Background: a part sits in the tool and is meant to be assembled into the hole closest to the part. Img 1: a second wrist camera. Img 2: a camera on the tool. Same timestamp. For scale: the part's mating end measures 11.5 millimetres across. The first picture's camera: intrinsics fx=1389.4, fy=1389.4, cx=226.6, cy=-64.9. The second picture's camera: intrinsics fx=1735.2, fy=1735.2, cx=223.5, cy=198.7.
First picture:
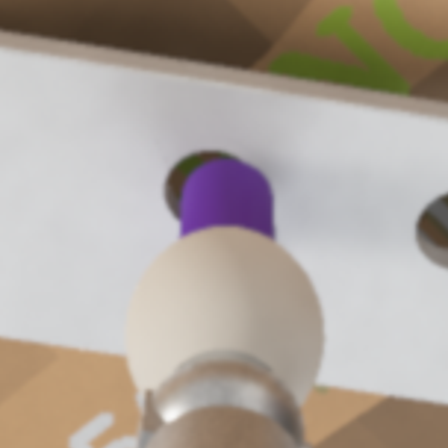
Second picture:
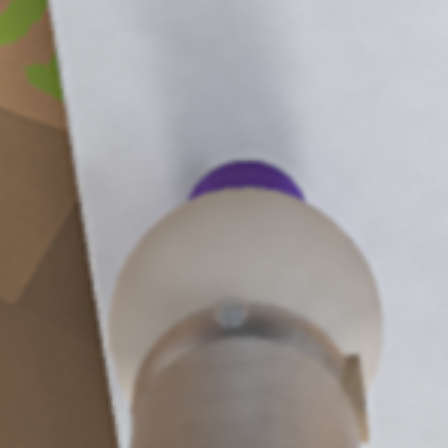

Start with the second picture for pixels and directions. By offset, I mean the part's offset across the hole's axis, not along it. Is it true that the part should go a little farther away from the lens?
Yes
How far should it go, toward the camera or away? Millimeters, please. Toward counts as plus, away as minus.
-2.2 mm
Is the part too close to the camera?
Yes.
